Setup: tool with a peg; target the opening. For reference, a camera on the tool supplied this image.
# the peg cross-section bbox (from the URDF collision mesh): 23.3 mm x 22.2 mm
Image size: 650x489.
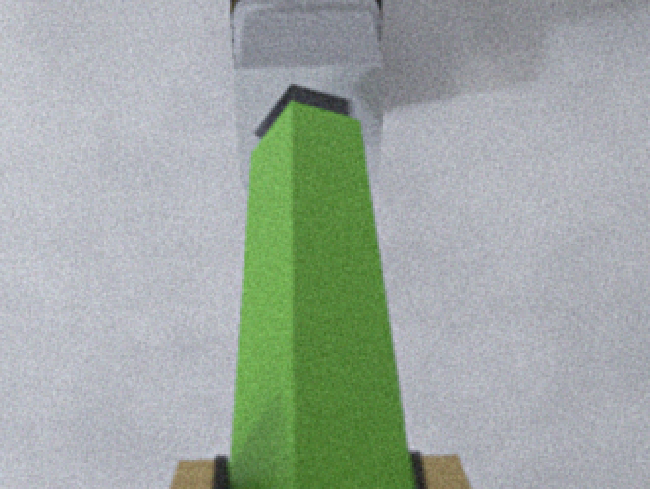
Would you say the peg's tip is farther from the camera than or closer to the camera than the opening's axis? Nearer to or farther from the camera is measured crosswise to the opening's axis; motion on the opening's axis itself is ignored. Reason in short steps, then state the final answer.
Tip at [311, 151], opening at [309, 131]
Gap along the axis ≈ 18.6 mm
Pushed straight in, it lands at [309, 109]
Its miss has a component of 22.8 px closer to the camera
Scale that way ≈ 3.94 px/mm
Offset = 22.8 / 3.94 = 5.8 mm
Answer: Closer

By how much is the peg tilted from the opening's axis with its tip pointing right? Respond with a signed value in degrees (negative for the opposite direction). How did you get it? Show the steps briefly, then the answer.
Tip at [311, 151]
50 mm back along its center line: [318, 317]
If it were straight, that would be at [318, 317]
The difference has a component of 0.0 px left
At about 6.44 px/mm, that's 0.0 / 6.44 = 0.0 mm
Its tail end leans asin(0.0 / 50) = 0° that way
Answer: 0
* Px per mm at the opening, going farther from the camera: 3.9
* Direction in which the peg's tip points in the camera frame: [-0.01, -0.58, 0.81]
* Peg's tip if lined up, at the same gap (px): [311, 175]
